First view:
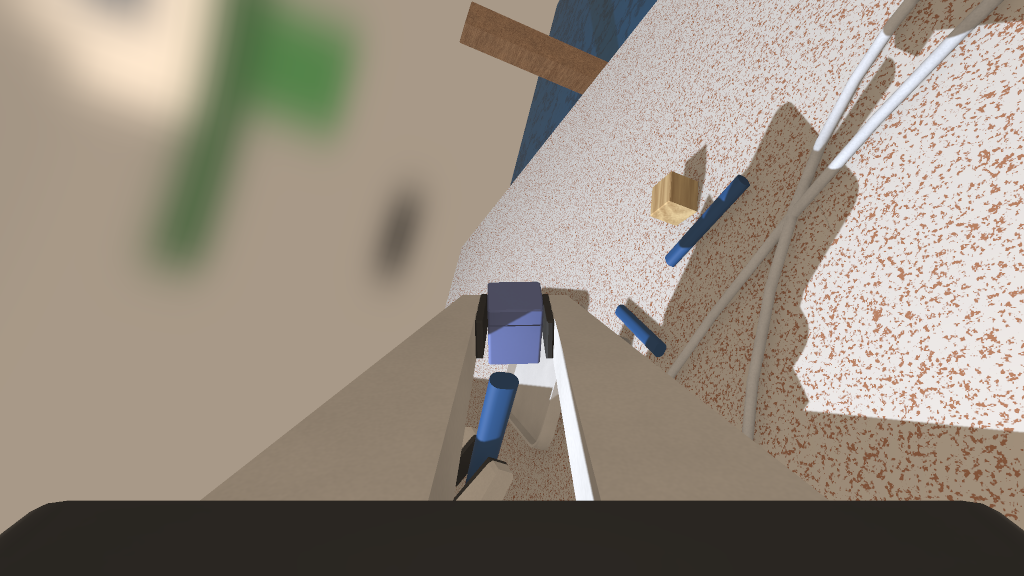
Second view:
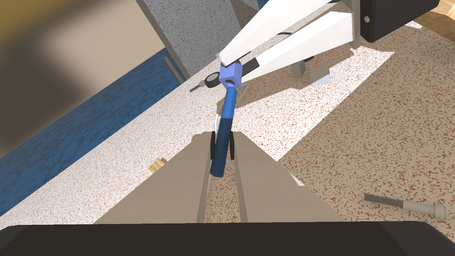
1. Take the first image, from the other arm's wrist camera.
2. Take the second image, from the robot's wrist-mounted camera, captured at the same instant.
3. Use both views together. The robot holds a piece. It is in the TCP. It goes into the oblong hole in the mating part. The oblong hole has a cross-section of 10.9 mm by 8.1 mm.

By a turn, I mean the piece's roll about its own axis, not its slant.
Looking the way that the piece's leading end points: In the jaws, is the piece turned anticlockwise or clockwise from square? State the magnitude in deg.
25.7° anticlockwise
